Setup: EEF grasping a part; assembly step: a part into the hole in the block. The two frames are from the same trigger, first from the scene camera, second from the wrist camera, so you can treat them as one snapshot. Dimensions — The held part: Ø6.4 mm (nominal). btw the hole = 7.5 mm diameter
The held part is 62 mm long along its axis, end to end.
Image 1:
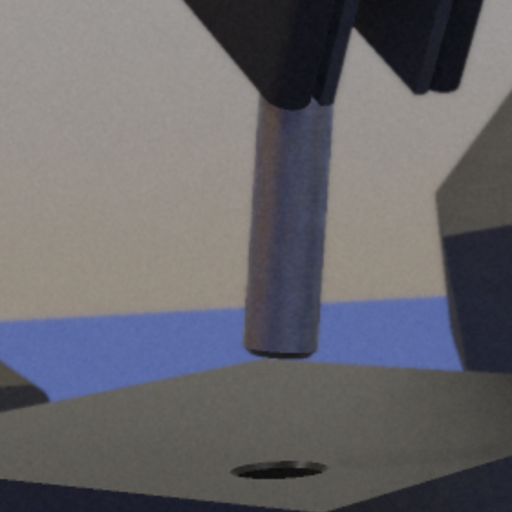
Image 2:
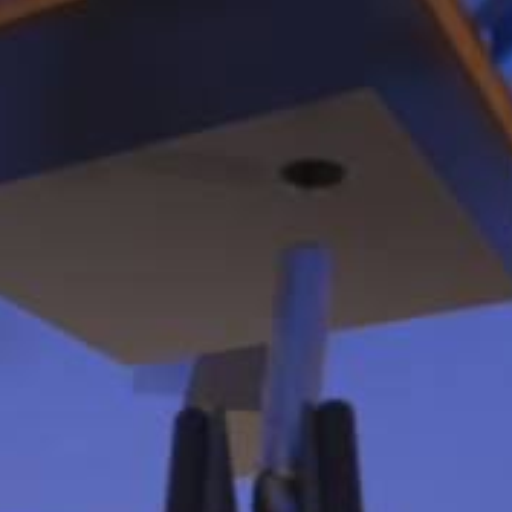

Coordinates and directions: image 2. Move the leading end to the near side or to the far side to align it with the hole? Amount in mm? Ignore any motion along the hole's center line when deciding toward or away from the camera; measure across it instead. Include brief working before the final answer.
Image 2: leading end at [306, 254], hole at [312, 177]
Image 1: leading end at [279, 354], hole at [279, 469]
Let g be the gap along the axis, d the offset away from image 2's camera, and s the offset to the right in image 2
s ≈ -0.7 mm
In image 2 it looks 8.8 mm out along the axis: 0.87 g + 0.49 d = 8.8
In image 1 it looks 0.4 mm across the axis (right is positive): -0.45 d - 0.89 s = 0.4
Solving: g = 9.8 mm, d = 0.5 mm
Answer: near side, 0.5 mm

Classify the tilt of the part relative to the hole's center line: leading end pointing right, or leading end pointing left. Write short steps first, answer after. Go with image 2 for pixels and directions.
Leading end at [306, 254]
30 mm back along its center line: [281, 503]
If it were straight, that would be at [305, 508]
The difference has a component of 24.4 px left
At about 9.44 px/mm, that's 24.4 / 9.44 = 2.6 mm
Its back end leans asin(2.6 / 30) = 5° that way, so its leading end points right
Answer: right

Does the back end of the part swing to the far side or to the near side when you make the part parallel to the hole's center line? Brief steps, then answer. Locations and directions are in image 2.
If it were straight, the part would be seen about 64° from end-on
It's seen about 62° from end-on
Its back end leans 64 - 62 = 2° to the near side, so its leading end points to the far side
Answer: far side
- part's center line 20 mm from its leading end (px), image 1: [295, 120]
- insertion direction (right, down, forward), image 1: [0.03, 0.99, 0.10]
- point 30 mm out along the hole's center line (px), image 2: [312, 419]
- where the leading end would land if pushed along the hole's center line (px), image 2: [306, 179]
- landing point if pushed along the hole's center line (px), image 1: [283, 468]

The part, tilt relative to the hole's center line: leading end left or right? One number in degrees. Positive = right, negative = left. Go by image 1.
-6

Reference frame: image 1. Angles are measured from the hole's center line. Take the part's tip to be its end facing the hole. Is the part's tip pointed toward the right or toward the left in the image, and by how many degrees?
Toward the left, 6°
